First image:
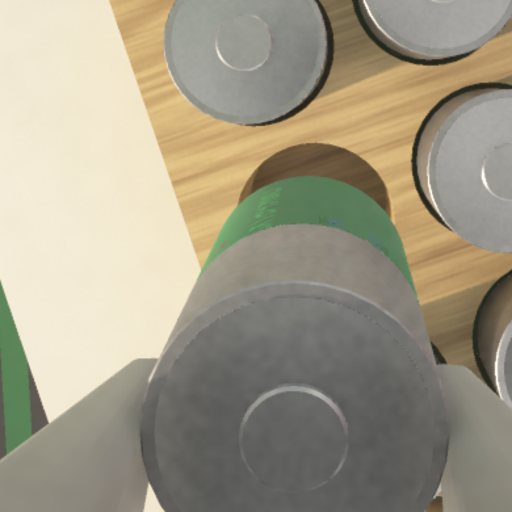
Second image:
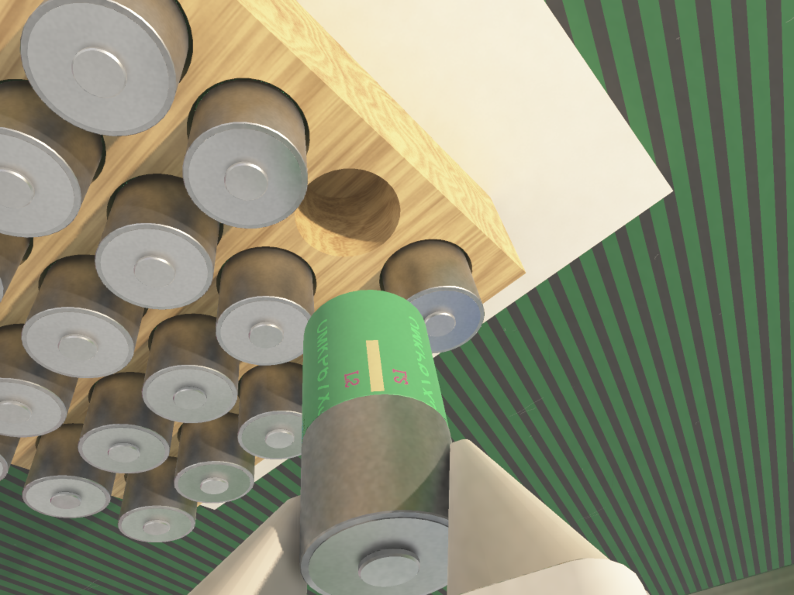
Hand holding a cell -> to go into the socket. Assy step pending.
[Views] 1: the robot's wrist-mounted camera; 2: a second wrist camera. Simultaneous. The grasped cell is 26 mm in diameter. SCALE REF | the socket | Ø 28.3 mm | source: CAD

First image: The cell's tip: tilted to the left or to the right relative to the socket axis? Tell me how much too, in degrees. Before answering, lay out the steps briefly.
Tip at x=308, y=272
50 mm back along its center line: x=294, y=434
If it were straight, that would be at x=292, y=384
The difference has a component of 1.8 px to the right
At about 12.0 px/mm, that's 1.8 / 12.0 = 0.2 mm
Its rear end leans asin(0.2 / 50) = 0° that way
=> 0 degrees
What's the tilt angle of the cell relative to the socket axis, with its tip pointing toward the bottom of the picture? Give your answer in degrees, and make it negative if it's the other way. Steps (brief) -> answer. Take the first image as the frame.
Tip at x=308, y=272
50 mm back along its center line: x=294, y=434
If it were straight, that would be at x=292, y=384
The difference has a component of 50.3 px toward the bottom of the picture
At about 12.04 px/mm, that's 50.3 / 12.04 = 4.2 mm
Its rear end leans asin(4.2 / 50) = 5° that way, so its tip points toward the top of the picture
=> -5
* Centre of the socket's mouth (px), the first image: x=315, y=222
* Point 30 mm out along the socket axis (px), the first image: x=310, y=250
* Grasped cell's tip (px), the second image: x=365, y=337
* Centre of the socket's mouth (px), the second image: x=348, y=215
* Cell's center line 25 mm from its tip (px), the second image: x=375, y=430
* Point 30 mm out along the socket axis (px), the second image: x=359, y=288
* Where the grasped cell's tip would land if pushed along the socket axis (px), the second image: x=347, y=214
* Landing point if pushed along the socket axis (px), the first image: x=316, y=224
